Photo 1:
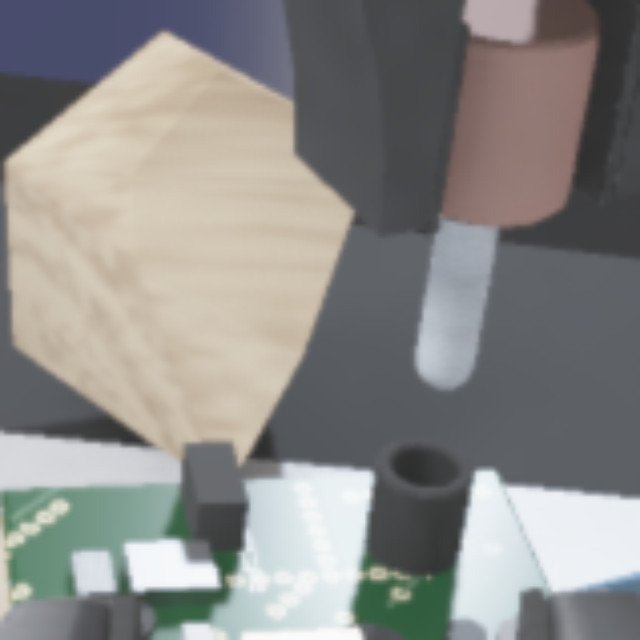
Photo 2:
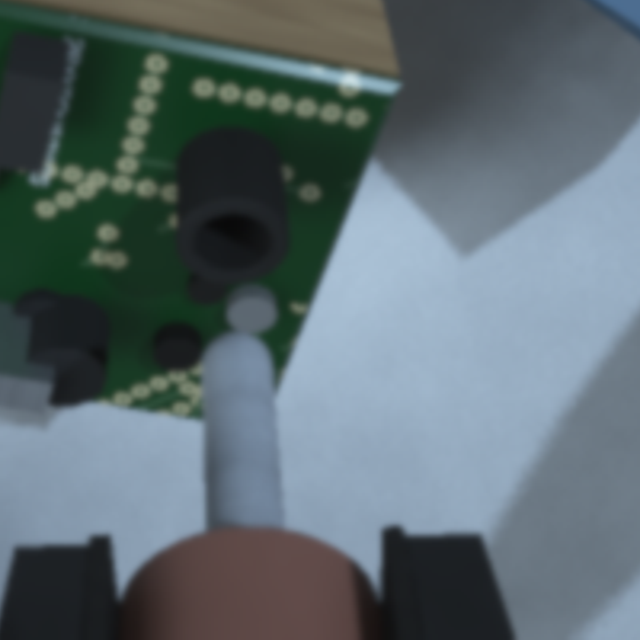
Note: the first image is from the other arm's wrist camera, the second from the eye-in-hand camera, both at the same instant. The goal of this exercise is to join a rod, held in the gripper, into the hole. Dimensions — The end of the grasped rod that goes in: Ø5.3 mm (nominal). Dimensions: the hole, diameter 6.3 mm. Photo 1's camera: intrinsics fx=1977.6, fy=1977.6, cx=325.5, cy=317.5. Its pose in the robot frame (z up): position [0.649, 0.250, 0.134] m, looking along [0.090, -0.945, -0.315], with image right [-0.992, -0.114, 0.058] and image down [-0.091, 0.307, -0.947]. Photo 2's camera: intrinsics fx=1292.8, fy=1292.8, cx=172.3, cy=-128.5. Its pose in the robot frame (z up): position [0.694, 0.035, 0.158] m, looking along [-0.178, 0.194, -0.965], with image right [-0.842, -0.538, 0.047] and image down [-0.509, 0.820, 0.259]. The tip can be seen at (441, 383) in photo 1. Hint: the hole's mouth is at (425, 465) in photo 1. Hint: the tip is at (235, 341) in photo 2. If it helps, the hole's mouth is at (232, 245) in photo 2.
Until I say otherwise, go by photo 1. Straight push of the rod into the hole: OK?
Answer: Yes. It's lined up and straight, so guide it straight in.
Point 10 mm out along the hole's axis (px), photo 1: (440, 376)
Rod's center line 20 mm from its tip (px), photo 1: (473, 189)
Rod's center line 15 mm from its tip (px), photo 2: (244, 521)
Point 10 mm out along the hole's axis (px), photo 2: (237, 341)
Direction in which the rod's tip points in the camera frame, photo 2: [0.00, -0.47, 0.88]
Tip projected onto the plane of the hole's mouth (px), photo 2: (231, 249)
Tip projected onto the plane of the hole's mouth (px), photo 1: (427, 468)

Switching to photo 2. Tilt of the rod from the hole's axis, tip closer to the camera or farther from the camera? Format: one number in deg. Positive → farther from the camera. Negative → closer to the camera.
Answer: 0.0

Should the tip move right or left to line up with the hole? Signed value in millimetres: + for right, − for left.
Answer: 0.1
